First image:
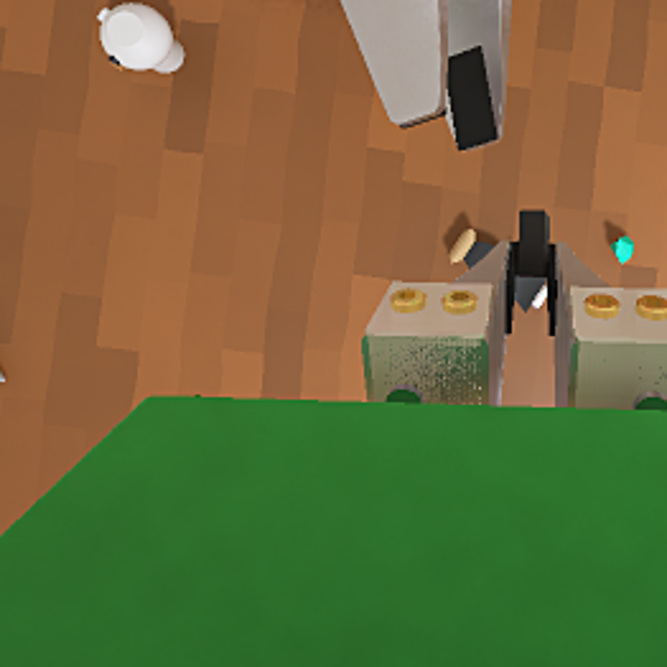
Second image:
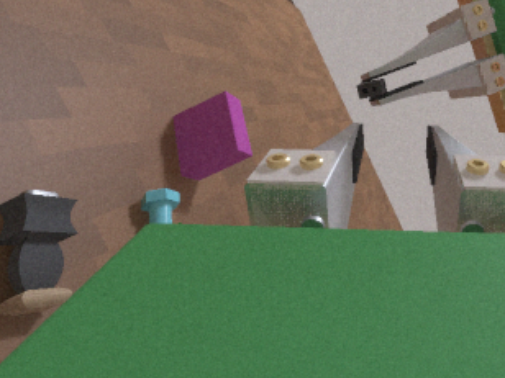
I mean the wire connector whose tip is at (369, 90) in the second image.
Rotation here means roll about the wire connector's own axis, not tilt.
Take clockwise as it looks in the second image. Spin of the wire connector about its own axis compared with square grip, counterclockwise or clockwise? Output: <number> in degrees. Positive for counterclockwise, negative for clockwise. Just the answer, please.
-8
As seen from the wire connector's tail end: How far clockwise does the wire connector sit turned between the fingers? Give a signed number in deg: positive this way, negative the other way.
-8
